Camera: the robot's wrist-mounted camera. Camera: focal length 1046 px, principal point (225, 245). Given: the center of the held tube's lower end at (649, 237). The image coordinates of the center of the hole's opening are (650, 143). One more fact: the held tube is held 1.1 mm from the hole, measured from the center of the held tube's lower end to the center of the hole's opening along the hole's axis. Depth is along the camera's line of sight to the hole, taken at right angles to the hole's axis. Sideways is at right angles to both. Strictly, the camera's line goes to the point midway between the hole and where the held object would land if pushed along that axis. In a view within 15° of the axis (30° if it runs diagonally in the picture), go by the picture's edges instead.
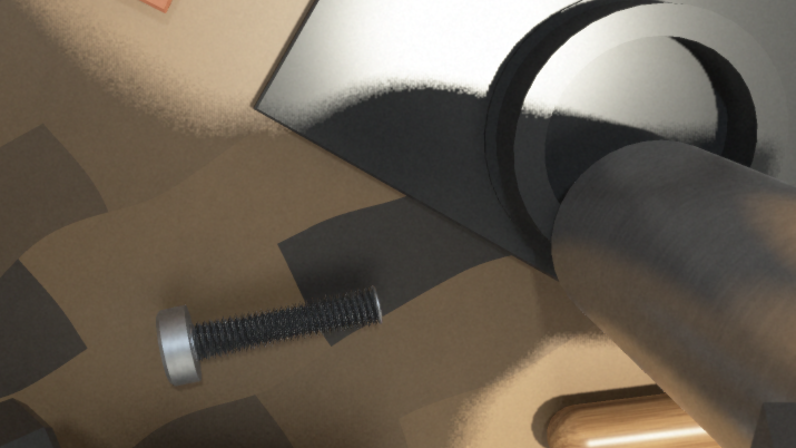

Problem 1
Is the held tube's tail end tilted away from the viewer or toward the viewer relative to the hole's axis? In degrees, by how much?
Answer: 0 degrees

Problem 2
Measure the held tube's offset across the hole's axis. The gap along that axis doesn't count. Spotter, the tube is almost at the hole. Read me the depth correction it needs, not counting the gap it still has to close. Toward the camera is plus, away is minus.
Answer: +9.0 mm

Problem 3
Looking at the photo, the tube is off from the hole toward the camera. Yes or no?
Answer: No
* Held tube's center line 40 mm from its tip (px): (760, 309)
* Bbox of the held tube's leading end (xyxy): [551, 141, 748, 329]
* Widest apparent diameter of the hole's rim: 222 px
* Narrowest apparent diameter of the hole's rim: 198 px
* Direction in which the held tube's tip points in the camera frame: [-0.01, -0.27, 0.96]
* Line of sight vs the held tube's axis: 27 degrees
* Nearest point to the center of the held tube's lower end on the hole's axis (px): (653, 144)
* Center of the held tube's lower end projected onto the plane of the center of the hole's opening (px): (647, 236)
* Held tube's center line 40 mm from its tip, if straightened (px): (760, 309)
